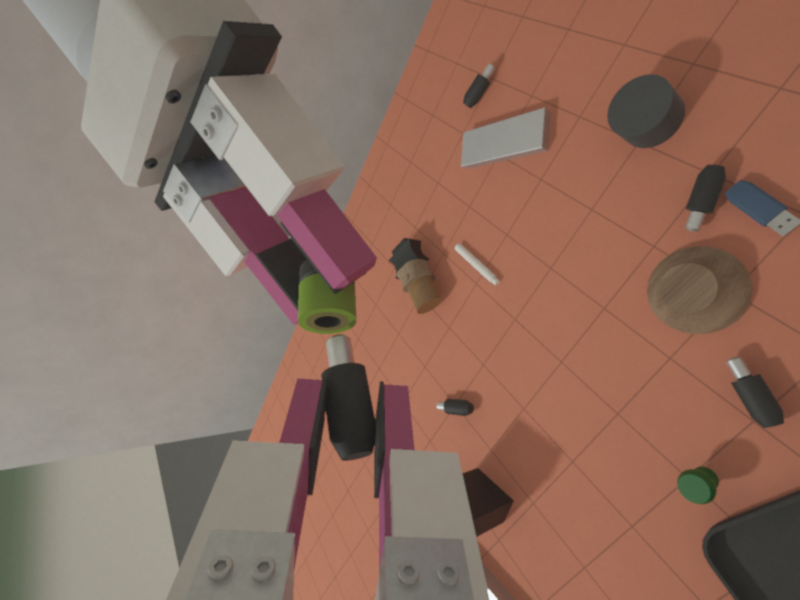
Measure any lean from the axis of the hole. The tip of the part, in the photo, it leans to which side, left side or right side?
left
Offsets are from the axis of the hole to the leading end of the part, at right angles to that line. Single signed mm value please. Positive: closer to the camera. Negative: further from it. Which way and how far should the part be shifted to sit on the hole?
5.9
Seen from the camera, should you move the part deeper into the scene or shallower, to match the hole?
Shallower
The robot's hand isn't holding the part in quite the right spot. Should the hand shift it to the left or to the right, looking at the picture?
It should shift it to the left.
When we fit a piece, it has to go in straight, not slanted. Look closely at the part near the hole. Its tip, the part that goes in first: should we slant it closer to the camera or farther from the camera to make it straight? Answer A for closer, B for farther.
A
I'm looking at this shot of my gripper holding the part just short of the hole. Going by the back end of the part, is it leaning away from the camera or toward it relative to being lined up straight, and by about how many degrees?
Toward the camera, 2°
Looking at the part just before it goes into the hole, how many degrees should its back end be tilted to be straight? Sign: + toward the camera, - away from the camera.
-2°
